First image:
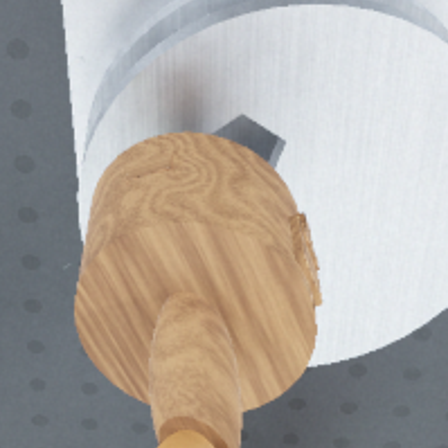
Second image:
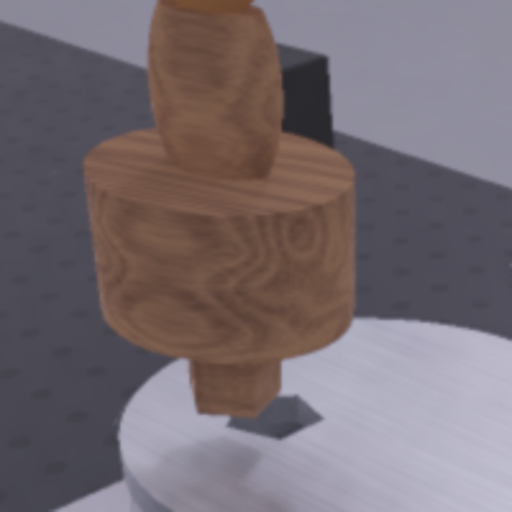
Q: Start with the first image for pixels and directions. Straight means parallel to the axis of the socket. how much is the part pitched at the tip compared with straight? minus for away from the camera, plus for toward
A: +3°
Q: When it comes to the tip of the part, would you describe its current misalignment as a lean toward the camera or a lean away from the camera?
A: Toward
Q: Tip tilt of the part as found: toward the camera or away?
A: As found, the tip is tilted 3° toward the camera.
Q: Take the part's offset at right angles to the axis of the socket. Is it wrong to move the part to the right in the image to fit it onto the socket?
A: No
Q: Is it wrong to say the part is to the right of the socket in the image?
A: Yes
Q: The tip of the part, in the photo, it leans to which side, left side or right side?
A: right
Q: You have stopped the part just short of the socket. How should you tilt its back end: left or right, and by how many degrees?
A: Right, 3°
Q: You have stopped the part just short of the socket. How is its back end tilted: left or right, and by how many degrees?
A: Left, 3°
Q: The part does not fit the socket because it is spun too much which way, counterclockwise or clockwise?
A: counterclockwise
